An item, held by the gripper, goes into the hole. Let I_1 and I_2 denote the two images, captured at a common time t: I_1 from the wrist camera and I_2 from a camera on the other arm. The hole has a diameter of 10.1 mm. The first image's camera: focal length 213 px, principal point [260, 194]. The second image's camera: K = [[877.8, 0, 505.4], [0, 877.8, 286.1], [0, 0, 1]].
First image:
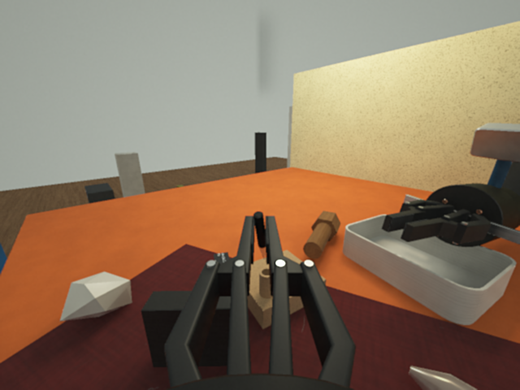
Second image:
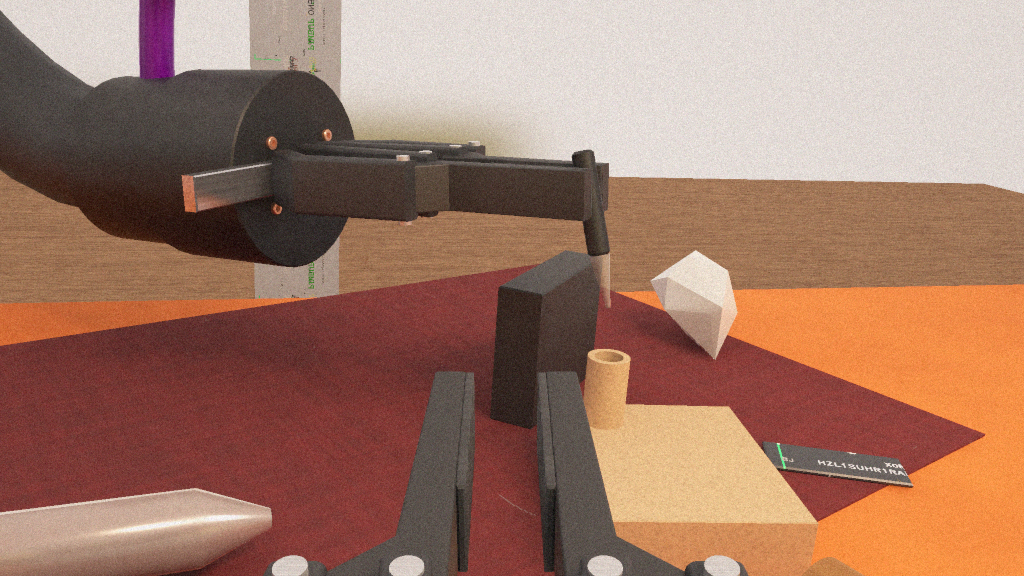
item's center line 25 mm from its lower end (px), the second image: [596, 236]
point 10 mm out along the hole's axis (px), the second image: [611, 329]
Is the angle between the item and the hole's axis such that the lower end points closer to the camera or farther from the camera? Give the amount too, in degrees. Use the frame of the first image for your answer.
18 degrees farther
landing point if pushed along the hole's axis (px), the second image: [603, 352]
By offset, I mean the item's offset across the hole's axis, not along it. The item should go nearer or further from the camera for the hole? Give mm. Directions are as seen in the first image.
Further, 3.0 mm.
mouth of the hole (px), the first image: [266, 272]
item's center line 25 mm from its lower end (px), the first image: [261, 240]
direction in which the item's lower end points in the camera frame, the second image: [0.17, 0.98, 0.07]
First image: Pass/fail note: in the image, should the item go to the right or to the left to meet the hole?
To the right
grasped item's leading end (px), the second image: [608, 307]
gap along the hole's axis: 16.5 mm
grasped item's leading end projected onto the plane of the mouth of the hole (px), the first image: [264, 274]
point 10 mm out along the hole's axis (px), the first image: [267, 263]
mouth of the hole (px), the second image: [609, 356]
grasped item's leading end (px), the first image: [264, 258]
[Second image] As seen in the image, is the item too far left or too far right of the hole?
Too far left
